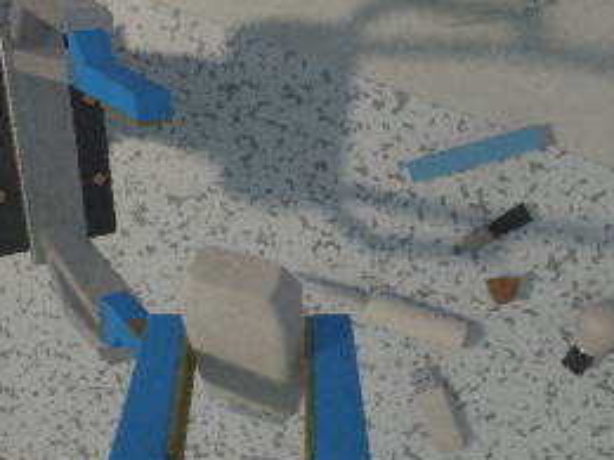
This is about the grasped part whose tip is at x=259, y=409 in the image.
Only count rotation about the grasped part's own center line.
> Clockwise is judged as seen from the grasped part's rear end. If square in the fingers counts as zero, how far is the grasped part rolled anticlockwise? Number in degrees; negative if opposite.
-17

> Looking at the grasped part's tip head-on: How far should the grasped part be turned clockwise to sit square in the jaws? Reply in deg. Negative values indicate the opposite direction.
17

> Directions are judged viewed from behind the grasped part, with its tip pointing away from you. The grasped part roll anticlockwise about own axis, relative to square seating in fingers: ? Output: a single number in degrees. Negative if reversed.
-17

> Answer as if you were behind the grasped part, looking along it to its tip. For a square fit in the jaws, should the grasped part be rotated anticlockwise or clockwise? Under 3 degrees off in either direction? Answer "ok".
Anticlockwise
